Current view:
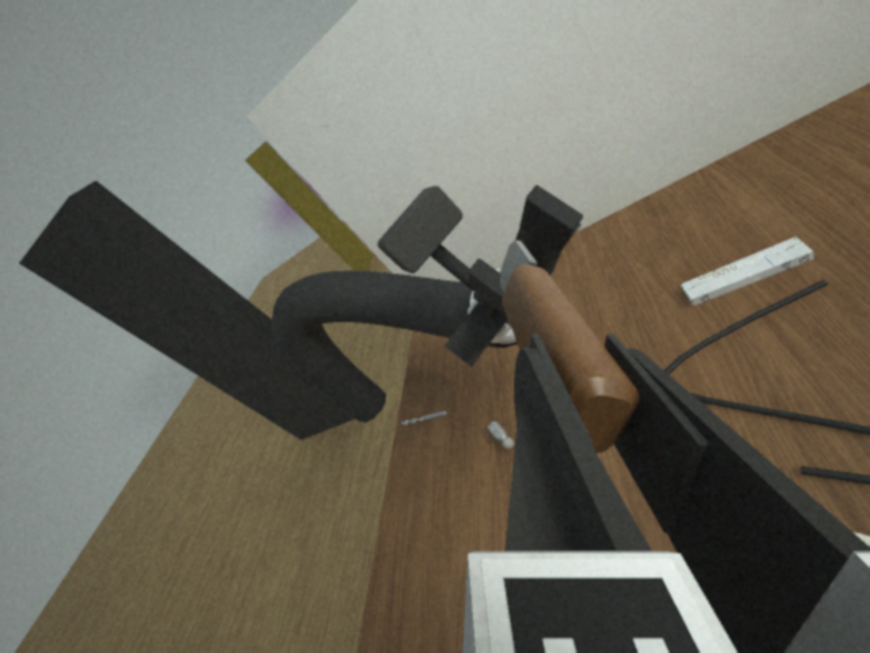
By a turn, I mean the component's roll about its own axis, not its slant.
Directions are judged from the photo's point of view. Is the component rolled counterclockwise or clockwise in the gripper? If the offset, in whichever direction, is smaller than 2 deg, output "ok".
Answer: clockwise
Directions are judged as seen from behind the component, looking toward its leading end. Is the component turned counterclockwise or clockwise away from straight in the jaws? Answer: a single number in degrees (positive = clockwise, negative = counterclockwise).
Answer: +14
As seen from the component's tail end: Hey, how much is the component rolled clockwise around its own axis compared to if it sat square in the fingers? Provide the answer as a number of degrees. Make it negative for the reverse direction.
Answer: +14
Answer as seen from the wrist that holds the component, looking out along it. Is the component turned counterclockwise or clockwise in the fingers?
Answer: clockwise
